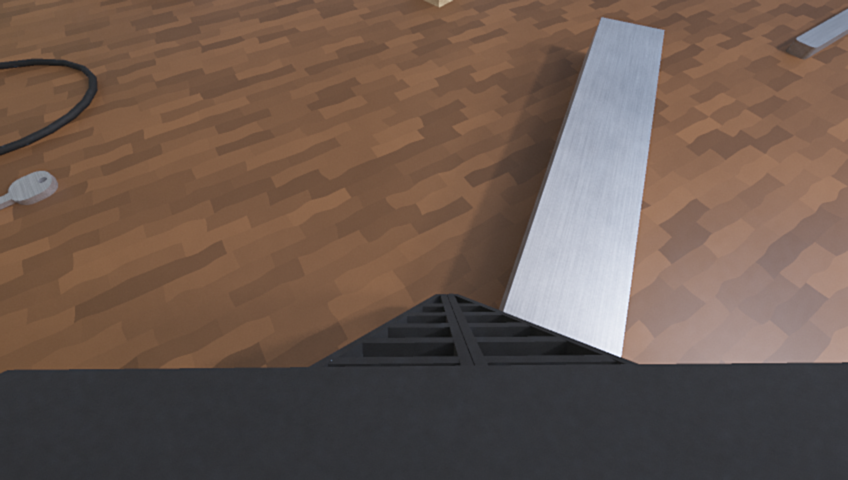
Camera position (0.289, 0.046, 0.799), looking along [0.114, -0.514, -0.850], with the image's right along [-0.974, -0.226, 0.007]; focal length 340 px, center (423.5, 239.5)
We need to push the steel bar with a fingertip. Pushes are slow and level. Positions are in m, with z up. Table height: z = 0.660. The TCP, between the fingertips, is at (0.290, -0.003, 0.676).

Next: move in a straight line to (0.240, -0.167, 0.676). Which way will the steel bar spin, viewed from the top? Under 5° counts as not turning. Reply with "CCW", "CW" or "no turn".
no turn

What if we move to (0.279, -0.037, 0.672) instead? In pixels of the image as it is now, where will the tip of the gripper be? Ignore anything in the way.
(485, 240)

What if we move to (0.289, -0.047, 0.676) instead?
(467, 213)
